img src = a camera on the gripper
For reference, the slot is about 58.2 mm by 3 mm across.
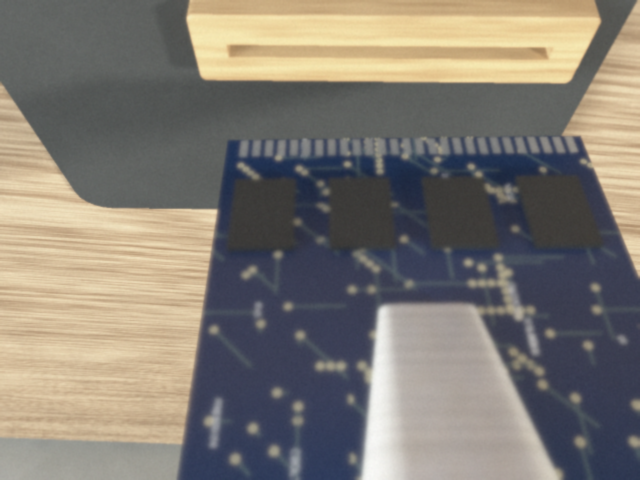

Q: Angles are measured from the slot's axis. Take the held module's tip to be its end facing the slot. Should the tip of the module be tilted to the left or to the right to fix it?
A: The tip should be tilted to the right.
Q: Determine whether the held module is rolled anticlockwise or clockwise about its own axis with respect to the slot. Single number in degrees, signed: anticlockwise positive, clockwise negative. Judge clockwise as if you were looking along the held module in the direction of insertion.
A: +1
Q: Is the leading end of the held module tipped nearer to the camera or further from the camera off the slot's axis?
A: further
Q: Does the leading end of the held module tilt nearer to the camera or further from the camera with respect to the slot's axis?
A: further
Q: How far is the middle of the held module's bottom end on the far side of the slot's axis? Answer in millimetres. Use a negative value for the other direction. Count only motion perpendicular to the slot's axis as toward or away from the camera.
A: +0.2
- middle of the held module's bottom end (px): (402, 140)
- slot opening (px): (388, 52)
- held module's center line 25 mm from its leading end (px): (418, 265)
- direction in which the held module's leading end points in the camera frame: [0.00, -0.79, 0.62]
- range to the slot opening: 10.9 cm
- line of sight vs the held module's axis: 43°
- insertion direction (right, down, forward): [0.02, -0.87, 0.49]
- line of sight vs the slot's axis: 43°
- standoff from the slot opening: 20.1 mm
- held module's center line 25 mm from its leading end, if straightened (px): (412, 280)
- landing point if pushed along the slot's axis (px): (396, 52)
